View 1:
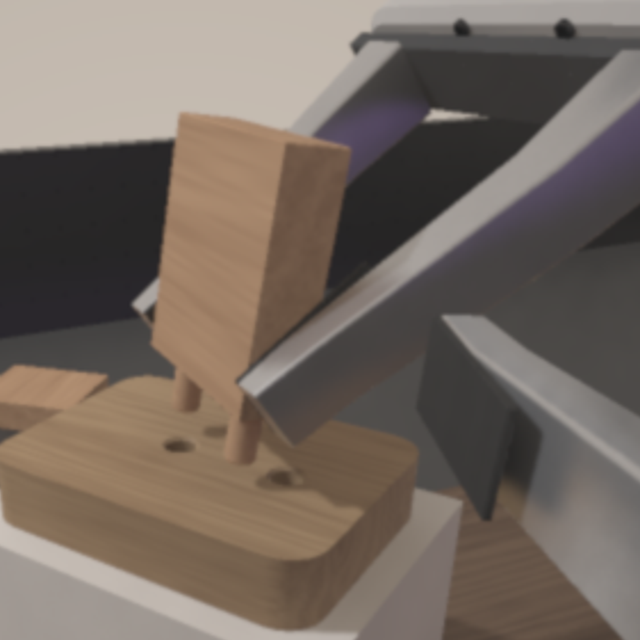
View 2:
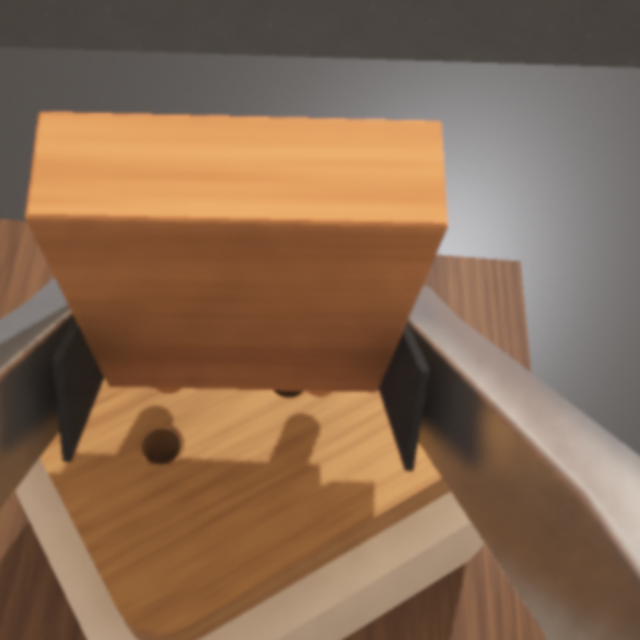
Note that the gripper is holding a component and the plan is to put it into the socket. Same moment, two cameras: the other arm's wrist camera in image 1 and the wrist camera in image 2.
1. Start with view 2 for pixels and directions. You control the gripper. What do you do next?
Swing the component's back end 8.1 degrees away from the camera, pivoting on its tip. Roll it 31.6 degrees counterclockwise, as seen from its back end. Move the component 3.8 mm left and 4.1 mm towards the camera. Then guide it straight in.
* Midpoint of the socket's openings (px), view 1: (232, 459)
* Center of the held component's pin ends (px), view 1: (210, 432)
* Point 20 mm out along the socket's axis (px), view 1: (233, 386)
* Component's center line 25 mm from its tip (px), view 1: (225, 337)
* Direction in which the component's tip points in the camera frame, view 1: [-0.13, 0.90, 0.42]
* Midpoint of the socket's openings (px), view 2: (226, 411)
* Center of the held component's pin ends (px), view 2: (244, 379)
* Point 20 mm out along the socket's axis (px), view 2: (226, 364)
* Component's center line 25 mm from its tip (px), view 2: (243, 329)
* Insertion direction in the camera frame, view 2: [-0.04, 0.45, 0.89]
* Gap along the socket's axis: 6.9 mm
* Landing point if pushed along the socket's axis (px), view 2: (244, 394)
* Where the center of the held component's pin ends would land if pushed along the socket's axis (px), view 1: (210, 456)

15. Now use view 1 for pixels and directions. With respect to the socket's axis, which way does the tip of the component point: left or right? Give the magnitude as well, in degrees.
7.9 degrees left

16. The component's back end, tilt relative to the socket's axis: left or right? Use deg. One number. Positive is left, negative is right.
-7.9
